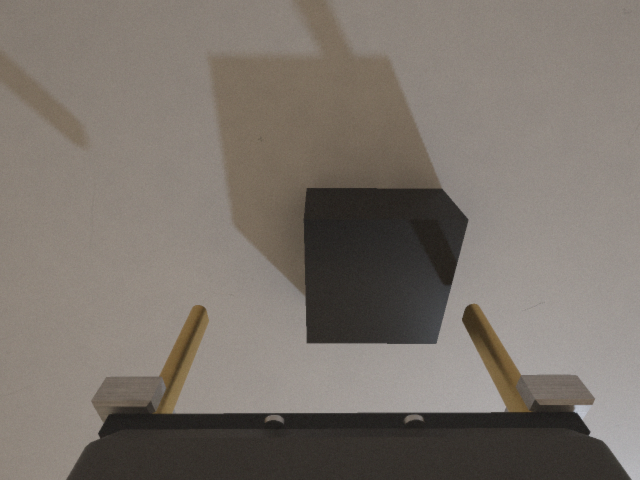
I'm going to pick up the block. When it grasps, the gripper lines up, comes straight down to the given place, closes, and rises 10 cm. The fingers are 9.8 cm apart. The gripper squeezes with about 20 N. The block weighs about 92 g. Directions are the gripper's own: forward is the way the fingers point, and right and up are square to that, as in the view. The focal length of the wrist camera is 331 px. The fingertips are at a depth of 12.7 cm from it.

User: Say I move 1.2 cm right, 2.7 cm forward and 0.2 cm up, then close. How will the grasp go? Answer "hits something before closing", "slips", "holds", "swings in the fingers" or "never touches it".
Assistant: holds

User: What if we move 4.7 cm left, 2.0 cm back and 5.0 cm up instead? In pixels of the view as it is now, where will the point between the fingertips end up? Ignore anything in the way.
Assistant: (157, 224)

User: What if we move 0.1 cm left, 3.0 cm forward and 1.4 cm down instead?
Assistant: (331, 292)

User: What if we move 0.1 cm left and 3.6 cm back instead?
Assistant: (336, 402)
